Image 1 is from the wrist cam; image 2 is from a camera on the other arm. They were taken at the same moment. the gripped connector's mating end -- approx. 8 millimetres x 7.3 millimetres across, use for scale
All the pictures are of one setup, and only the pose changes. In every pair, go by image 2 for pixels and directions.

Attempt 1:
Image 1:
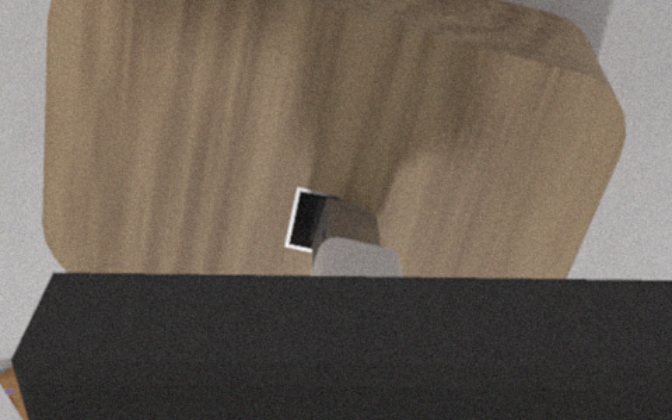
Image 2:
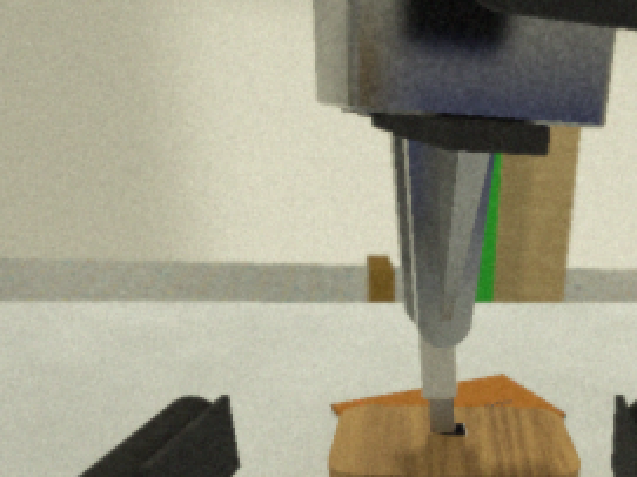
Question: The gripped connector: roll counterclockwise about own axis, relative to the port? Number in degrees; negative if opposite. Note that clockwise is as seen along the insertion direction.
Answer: -3.5
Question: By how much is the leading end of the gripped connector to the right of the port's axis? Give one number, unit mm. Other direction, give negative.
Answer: -3.1
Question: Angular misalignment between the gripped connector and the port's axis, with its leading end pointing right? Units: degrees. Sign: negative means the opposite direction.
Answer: 5.1
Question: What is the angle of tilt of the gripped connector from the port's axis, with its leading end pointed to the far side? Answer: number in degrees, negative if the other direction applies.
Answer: -2.9
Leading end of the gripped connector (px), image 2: x=442, y=428

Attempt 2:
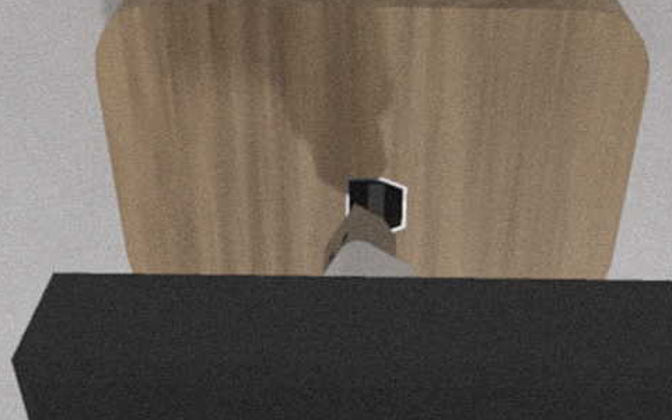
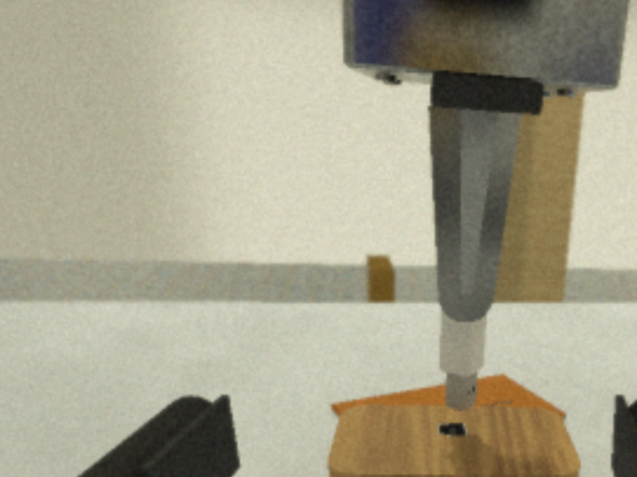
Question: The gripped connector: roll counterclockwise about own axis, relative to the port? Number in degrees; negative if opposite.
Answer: -31.4
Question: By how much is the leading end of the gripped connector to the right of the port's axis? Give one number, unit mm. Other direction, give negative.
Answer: 1.9
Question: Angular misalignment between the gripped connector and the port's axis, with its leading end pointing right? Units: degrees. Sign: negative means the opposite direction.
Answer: -0.3
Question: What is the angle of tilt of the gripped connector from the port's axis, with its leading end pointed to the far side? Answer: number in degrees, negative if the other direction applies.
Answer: -1.6
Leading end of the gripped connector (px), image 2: x=459, y=405

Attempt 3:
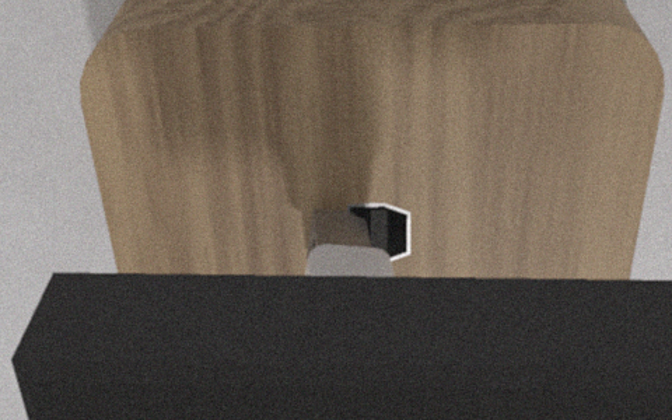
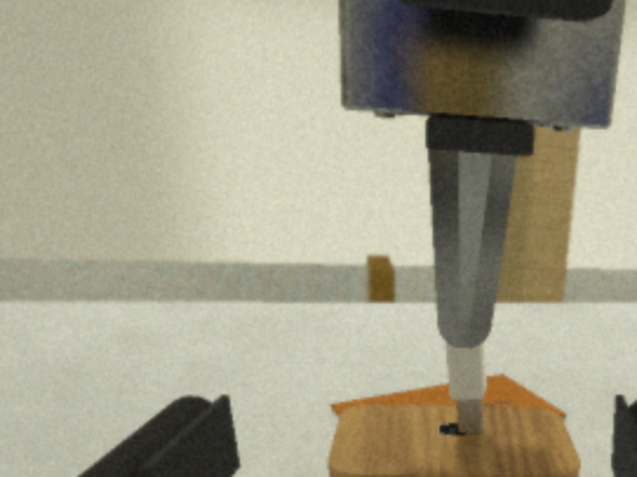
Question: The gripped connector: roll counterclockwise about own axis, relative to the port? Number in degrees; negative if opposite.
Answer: -10.0
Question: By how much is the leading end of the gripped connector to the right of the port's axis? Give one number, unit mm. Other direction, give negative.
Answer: 5.8
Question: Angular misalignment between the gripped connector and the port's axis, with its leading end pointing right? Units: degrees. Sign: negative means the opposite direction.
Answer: 6.5
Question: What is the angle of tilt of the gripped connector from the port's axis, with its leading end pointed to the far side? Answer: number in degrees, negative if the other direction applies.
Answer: -2.0
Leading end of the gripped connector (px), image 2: x=471, y=428

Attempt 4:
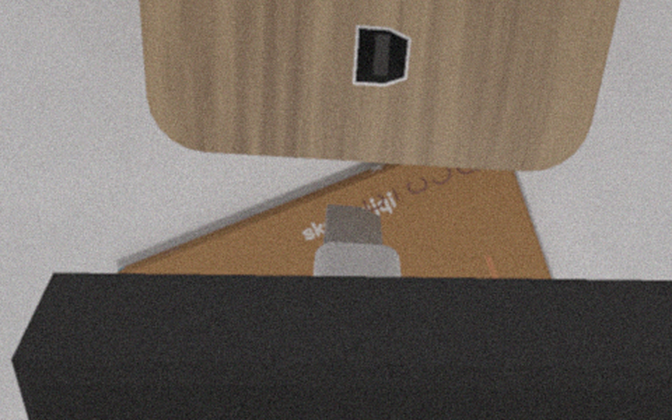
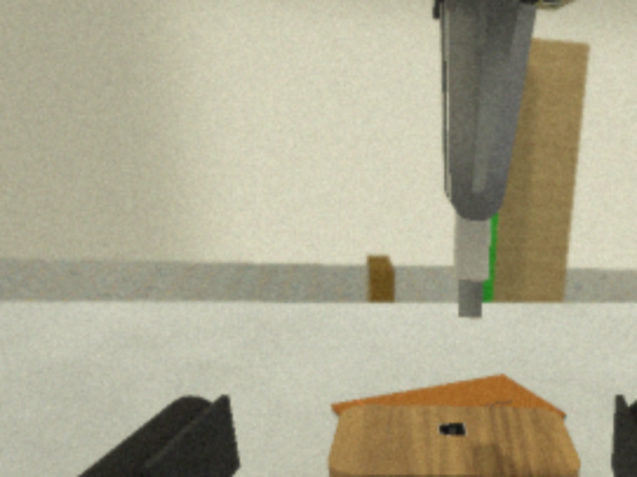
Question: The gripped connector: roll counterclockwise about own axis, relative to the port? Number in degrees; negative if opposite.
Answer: -1.9
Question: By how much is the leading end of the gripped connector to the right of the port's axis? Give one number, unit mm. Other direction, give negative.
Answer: 3.7
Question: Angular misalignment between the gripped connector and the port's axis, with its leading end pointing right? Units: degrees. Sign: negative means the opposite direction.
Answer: 1.3
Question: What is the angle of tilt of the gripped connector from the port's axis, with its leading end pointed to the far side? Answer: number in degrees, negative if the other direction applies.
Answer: -3.1
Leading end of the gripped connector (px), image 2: x=469, y=314

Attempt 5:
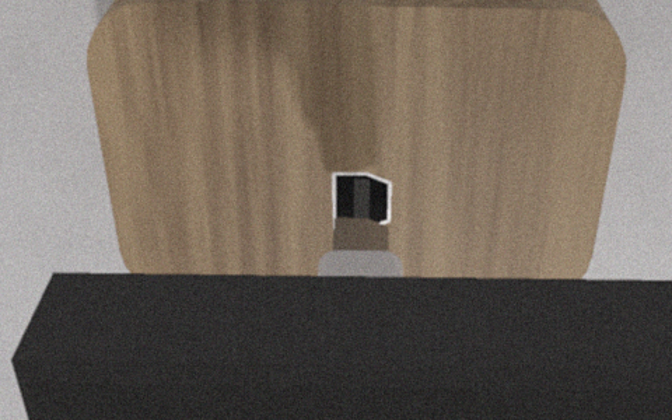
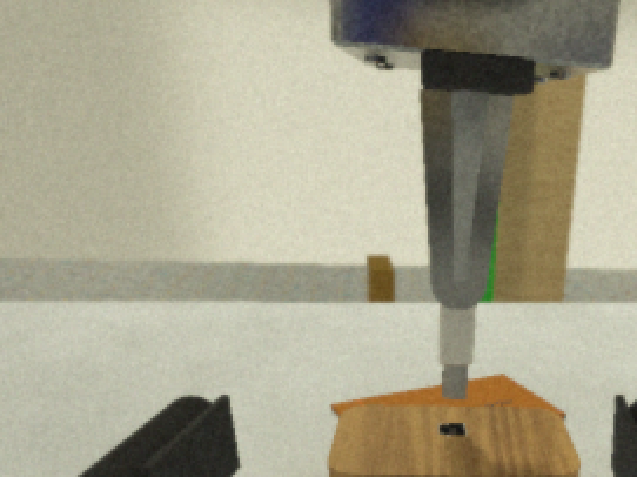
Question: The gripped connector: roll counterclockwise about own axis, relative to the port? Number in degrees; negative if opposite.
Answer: 0.0
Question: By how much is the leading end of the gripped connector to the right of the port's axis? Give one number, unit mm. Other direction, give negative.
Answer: 0.0
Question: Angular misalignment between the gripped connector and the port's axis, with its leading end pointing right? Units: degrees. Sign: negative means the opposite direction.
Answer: 0.0
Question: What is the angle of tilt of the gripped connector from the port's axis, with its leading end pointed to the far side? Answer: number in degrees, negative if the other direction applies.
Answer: 0.0
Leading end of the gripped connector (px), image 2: x=453, y=394

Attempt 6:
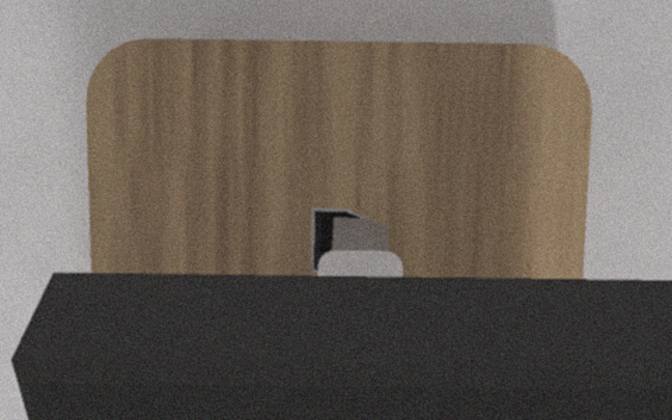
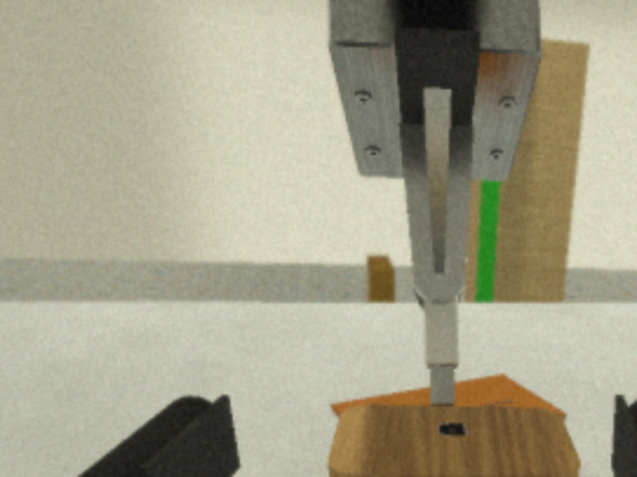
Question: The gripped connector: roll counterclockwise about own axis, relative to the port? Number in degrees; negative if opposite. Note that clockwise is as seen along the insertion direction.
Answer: -0.3
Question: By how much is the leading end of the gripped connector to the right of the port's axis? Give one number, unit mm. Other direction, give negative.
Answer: -3.4
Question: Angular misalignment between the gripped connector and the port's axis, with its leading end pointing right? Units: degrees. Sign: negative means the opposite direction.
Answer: 3.3
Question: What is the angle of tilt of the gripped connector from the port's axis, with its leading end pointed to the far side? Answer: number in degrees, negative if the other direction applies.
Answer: -29.8
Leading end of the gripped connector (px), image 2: x=442, y=404
